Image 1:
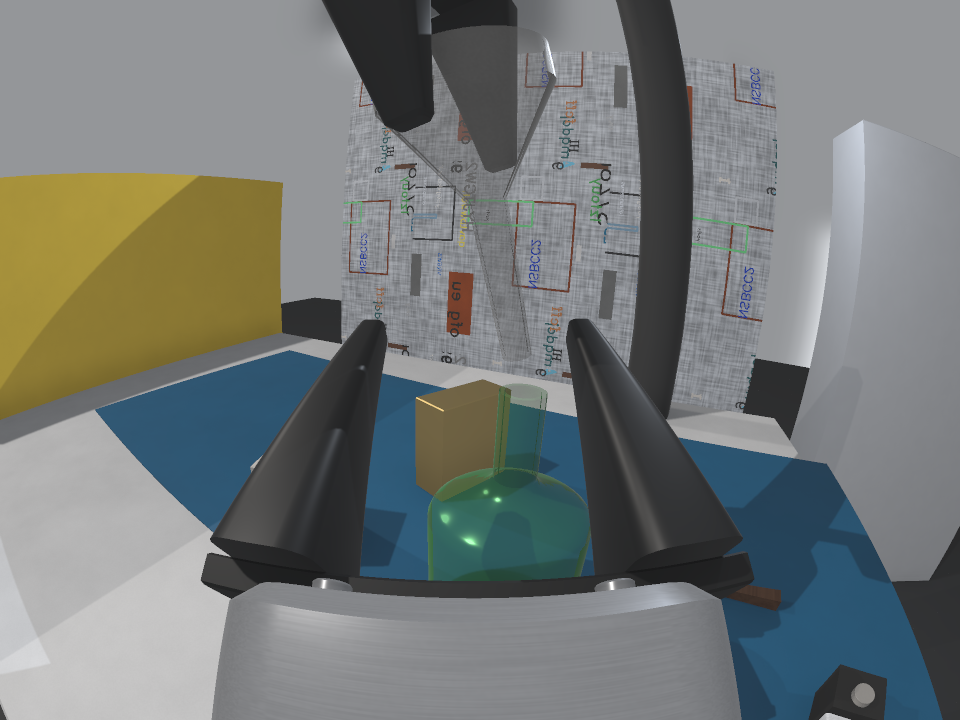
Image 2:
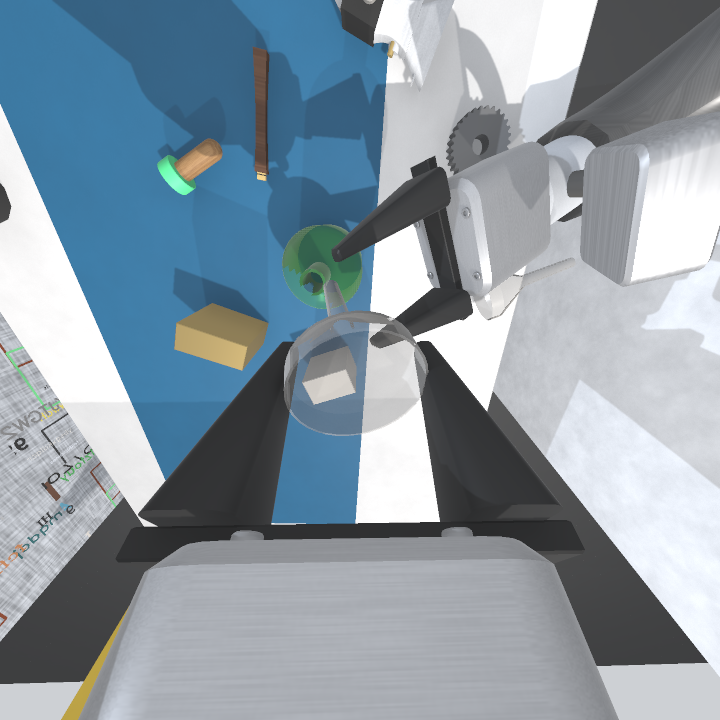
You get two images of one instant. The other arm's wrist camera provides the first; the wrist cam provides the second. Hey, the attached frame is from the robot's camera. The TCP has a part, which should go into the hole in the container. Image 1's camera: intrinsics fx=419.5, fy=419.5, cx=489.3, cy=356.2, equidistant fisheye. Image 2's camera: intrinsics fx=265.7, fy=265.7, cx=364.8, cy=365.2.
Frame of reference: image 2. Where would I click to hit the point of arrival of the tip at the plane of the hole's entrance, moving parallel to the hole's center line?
(333, 281)

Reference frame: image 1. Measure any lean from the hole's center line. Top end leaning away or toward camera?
toward

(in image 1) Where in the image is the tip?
(517, 355)

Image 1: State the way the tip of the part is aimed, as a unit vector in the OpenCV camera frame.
[0.19, 0.91, 0.36]

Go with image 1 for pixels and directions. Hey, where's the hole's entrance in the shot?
(523, 391)

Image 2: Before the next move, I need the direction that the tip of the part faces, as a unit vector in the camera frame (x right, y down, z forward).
[-0.21, -0.63, 0.75]

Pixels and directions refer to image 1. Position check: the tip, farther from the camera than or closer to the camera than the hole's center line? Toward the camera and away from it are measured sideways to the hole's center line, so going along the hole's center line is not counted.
Closer

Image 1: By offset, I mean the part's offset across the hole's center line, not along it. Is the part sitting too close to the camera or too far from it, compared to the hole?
Too close

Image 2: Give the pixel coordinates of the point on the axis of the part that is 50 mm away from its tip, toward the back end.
(344, 337)

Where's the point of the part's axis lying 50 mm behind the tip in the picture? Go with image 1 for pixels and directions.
(481, 174)

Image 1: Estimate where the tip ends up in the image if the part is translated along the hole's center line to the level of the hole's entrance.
(512, 404)

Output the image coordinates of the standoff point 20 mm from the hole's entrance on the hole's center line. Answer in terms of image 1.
(529, 329)

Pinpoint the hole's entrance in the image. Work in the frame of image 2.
(312, 282)

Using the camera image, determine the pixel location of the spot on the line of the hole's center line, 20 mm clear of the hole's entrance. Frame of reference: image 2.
(306, 290)

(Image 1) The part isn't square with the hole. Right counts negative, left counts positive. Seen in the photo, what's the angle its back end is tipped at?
14.0°

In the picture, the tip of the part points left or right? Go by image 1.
right

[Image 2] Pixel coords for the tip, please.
(330, 287)

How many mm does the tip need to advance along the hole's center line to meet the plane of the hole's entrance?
14.7 mm
